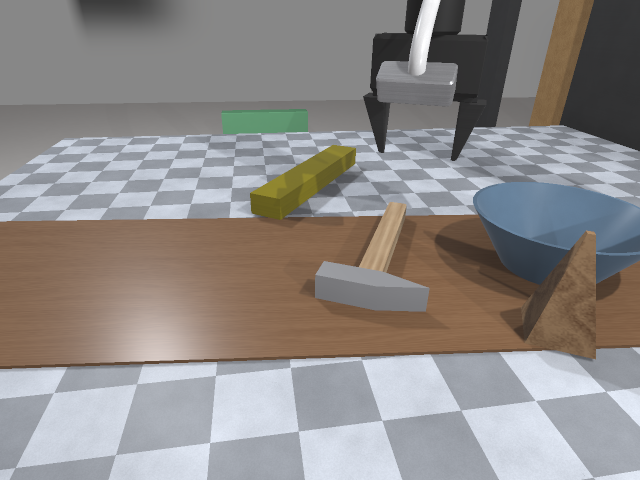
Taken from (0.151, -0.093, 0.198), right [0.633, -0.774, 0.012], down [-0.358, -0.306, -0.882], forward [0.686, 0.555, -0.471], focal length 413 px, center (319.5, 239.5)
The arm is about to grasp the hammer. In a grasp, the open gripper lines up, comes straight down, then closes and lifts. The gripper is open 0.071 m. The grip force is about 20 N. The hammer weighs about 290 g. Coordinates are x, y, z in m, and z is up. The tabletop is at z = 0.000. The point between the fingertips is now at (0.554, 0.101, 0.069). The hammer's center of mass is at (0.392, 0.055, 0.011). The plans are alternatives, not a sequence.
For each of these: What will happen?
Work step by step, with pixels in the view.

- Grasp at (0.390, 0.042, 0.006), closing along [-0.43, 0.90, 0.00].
Open fingertips: (332, 285) and (421, 299)
Their height above the table: 0.006 m
Way in: a finger hits the hammer at (329, 268).
Answer: A finger hits the hammer on the way in.

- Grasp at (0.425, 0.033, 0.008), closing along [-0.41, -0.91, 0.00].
Open fingertips: (383, 257) and (435, 299)
Their height above the table: 0.008 m
Way in: a finger hits the hammer at (386, 249).
Answer: A finger hits the hammer on the way in.
